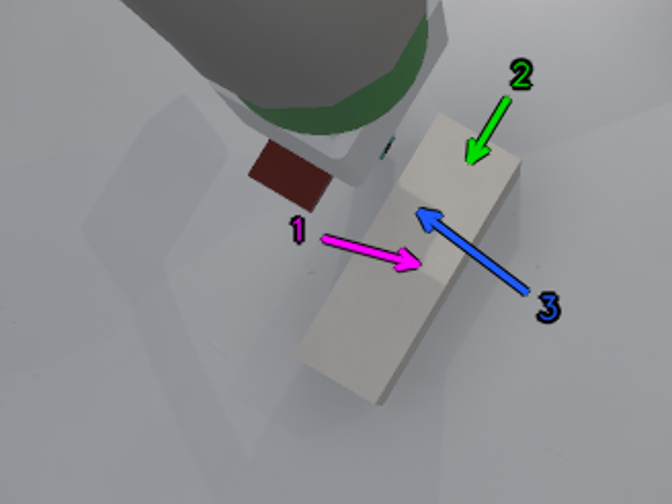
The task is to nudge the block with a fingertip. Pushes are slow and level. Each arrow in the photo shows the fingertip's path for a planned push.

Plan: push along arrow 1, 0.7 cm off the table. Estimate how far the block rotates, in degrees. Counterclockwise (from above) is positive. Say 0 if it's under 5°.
0
